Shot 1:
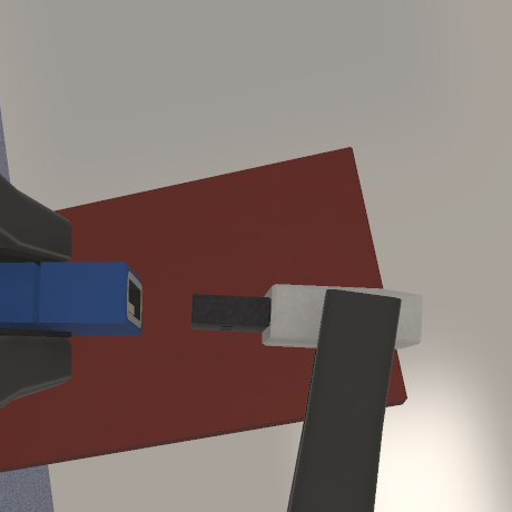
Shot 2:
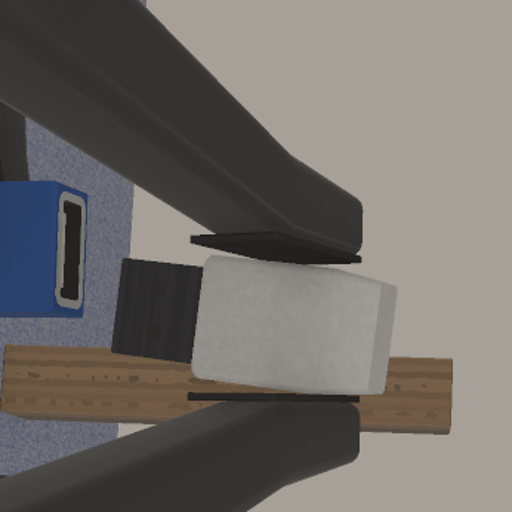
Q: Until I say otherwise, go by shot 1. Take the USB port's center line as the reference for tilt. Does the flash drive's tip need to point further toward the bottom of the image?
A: Yes
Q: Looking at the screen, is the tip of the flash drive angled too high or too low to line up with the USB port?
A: Too high
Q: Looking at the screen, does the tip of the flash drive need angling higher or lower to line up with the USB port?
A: Lower
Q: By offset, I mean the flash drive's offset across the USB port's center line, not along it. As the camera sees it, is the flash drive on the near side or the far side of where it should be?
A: the far side
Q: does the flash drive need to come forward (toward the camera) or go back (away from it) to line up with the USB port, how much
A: forward, 7.0 mm
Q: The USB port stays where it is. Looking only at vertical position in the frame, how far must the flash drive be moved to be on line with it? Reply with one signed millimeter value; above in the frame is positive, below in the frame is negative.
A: +1.8 mm
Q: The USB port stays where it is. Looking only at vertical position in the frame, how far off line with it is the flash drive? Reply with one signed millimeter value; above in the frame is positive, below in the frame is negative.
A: -1.8 mm
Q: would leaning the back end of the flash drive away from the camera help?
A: no
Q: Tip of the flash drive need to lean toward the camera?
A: No
